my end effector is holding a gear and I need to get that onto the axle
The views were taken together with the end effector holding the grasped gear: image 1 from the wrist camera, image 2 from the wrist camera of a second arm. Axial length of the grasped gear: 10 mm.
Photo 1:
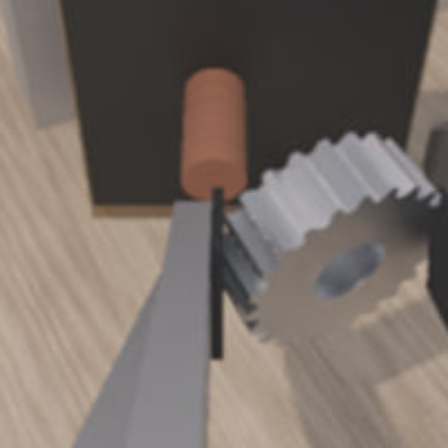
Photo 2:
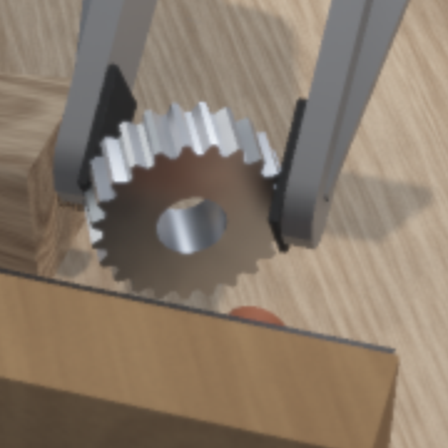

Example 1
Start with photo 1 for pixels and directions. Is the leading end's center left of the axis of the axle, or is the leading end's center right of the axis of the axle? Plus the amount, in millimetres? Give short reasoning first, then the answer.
Leading end at [310, 216], axle at [213, 181]
Gap along the axis ≈ 12.8 mm
Pushed straight on, it lands at [305, 151]
Its miss has a component of 92.3 px right
Scale that way ≈ 6.42 px/mm
Offset = 92.3 / 6.42 = 14.4 mm
Answer: 14.4 mm right

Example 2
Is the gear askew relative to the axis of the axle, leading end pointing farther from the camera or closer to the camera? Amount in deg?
2° closer

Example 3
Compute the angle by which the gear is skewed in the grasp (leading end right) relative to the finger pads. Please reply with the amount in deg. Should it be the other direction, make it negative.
-27

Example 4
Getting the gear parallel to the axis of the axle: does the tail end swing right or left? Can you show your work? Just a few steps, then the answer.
Leading end at [310, 216]
10 mm back along its center line: [348, 268]
If it were straight, that would be at [315, 274]
The difference has a component of 33.1 px right
At about 7.35 px/mm, that's 33.1 / 7.35 = 4.5 mm
Its tail end leans asin(4.5 / 10) = 27° that way, so its leading end points left
Answer: Left

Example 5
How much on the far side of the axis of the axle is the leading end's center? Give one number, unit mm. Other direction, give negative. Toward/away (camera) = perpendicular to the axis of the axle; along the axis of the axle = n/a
-6.2

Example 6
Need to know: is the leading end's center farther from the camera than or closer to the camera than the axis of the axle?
Closer
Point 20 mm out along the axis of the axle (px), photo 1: [212, 286]
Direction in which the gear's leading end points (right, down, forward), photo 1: [-0.45, -0.66, 0.61]
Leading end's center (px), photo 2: [192, 225]
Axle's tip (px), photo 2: [256, 330]
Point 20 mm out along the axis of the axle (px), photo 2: [289, 244]
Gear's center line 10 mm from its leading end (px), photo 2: [181, 184]
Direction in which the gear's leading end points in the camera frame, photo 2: [0.21, 0.74, -0.64]
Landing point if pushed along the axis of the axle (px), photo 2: [167, 280]

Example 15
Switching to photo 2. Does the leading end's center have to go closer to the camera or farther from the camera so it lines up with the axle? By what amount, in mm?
2.7 mm farther
